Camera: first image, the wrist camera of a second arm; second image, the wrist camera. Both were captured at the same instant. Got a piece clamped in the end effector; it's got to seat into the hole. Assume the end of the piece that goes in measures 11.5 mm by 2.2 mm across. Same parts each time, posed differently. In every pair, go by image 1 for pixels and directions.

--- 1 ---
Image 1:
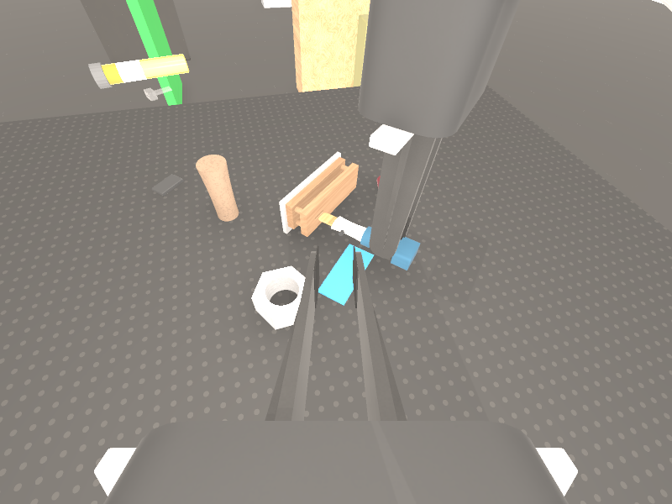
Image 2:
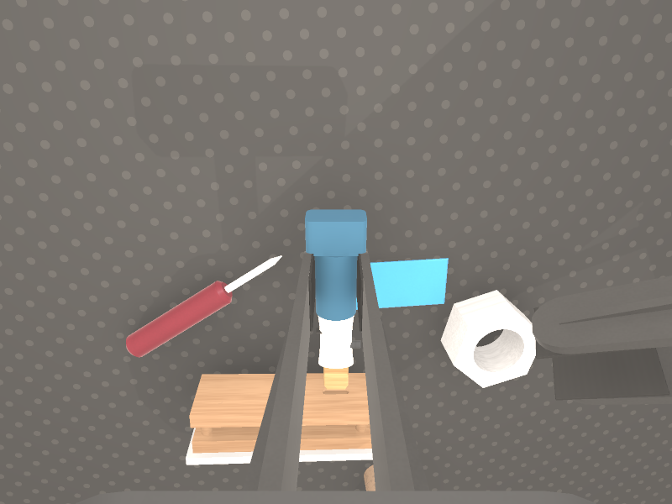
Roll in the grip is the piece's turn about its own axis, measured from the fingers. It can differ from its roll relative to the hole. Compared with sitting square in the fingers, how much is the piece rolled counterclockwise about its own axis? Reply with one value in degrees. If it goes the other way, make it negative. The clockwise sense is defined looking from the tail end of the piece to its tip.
0

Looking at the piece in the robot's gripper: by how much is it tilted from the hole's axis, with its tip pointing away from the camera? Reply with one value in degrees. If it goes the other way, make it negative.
-1

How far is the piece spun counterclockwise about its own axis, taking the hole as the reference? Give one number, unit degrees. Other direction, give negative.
-5

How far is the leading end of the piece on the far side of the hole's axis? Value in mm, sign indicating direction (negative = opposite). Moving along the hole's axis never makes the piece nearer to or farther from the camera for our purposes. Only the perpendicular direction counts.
0.0

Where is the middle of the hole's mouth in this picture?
[319, 214]

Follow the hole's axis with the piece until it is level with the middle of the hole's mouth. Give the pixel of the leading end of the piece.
[319, 214]

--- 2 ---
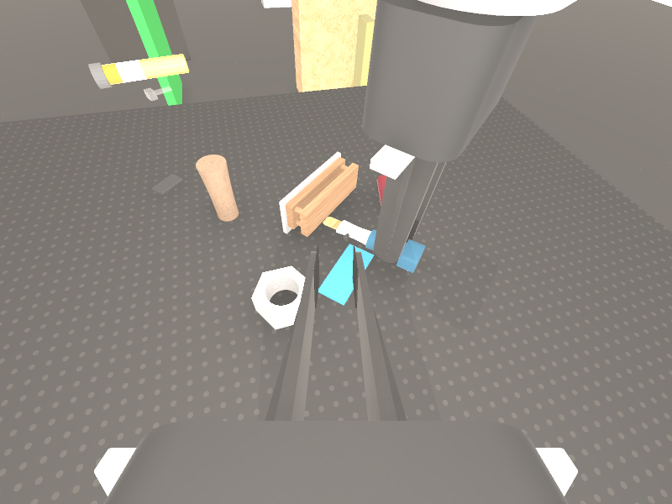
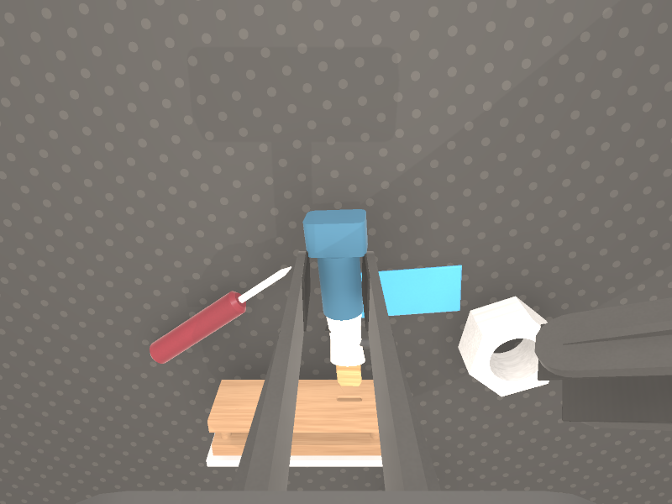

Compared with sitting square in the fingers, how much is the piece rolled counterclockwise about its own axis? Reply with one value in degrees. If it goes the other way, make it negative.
-7

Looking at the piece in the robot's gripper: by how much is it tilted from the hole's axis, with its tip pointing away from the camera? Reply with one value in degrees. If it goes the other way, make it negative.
-1

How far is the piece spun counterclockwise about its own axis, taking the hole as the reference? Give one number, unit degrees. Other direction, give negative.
-7

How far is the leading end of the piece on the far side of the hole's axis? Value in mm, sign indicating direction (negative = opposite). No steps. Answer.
1.4

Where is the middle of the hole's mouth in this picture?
[319, 214]

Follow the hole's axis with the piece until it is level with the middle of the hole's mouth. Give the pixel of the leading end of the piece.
[319, 216]

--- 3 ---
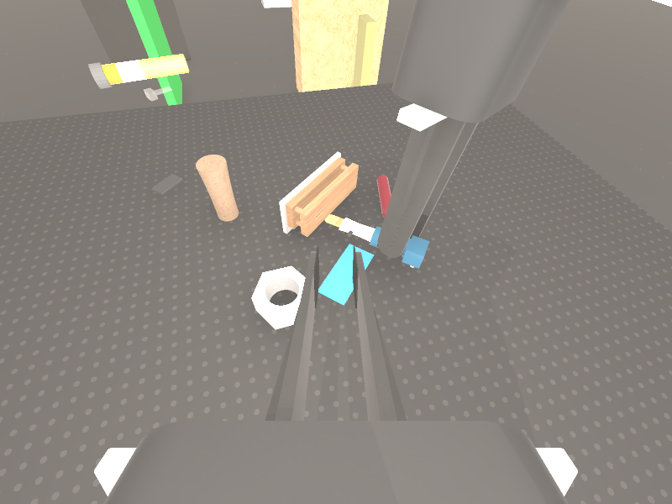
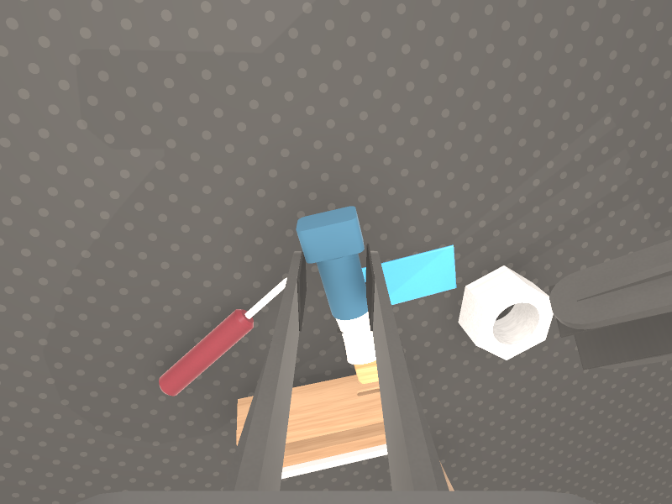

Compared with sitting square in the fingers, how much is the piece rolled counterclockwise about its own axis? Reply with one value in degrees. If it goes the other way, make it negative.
0

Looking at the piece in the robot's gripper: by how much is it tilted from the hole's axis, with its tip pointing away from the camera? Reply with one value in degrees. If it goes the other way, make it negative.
-5

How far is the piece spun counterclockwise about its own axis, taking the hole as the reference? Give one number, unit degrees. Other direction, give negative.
-10

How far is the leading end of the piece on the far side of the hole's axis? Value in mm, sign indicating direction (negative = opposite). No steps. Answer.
-2.9

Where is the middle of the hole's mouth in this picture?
[319, 214]

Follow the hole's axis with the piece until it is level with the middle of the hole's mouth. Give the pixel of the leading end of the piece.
[318, 213]
